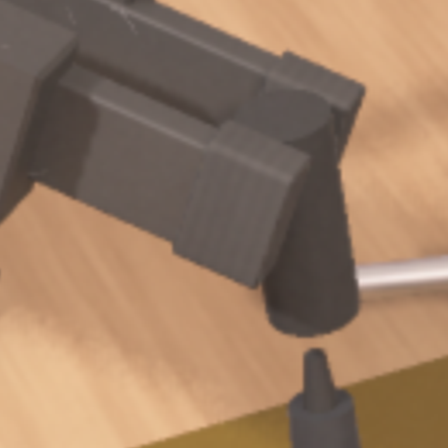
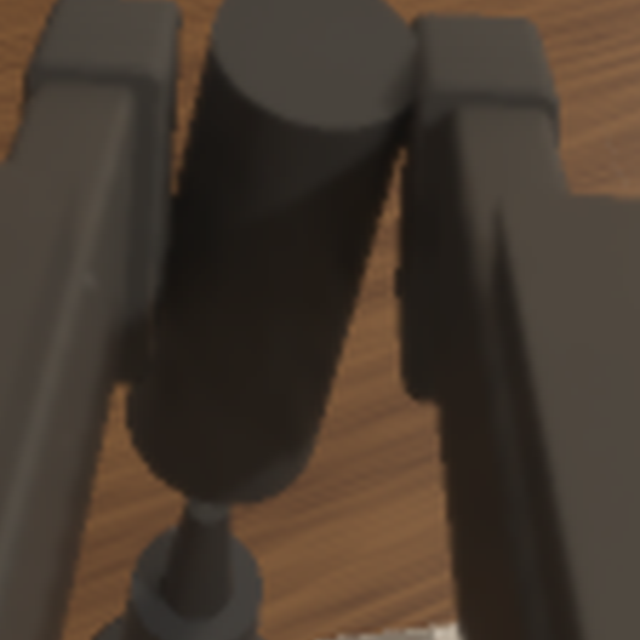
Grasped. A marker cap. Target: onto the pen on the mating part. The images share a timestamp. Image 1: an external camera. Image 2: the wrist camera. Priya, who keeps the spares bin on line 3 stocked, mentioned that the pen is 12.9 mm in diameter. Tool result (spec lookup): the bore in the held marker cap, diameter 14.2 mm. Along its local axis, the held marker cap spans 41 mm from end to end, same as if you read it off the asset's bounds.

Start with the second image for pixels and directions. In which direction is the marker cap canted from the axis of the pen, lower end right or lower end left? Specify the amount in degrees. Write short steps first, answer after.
Lower end at [221, 417]
30 mm back along its center line: [290, 152]
If it were straight, that would be at [260, 145]
The difference has a component of 30.8 px right
At about 12.66 px/mm, that's 30.8 / 12.66 = 2.4 mm
Its tail end leans asin(2.4 / 30) = 5° that way, so its lower end points left
Answer: Left, 5°

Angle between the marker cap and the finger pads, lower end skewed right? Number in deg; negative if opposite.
-9
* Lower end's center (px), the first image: [314, 310]
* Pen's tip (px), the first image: [314, 353]
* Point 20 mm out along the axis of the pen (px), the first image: [303, 256]
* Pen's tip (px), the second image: [208, 502]
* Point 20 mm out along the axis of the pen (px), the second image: [233, 332]
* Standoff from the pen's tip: 9.2 mm
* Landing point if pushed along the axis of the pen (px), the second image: [210, 493]
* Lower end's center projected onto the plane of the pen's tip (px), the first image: [319, 354]

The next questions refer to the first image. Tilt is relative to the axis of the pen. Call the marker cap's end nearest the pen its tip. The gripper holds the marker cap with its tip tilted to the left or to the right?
The tip is tilted to the right.
